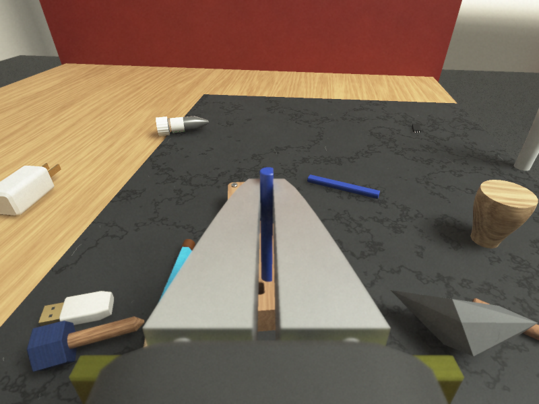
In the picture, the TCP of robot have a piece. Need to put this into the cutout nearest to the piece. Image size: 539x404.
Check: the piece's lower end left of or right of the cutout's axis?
right
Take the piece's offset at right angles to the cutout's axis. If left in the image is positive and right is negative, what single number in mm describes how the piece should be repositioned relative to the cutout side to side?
+5 mm
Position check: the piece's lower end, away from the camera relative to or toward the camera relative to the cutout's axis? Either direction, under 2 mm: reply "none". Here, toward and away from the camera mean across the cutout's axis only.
none
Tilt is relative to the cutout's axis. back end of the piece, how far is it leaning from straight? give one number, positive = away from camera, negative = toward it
+5°
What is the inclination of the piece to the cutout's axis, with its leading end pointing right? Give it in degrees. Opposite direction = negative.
0
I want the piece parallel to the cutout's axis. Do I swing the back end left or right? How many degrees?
0°
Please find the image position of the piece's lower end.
(268, 277)
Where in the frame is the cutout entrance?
(259, 287)
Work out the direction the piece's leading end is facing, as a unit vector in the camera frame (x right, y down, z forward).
[0.00, 0.86, 0.51]
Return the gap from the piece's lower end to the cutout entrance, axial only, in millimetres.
10 mm
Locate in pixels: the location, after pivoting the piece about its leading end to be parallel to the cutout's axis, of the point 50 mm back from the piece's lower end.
(267, 207)
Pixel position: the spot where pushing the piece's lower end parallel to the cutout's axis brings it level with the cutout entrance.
(268, 288)
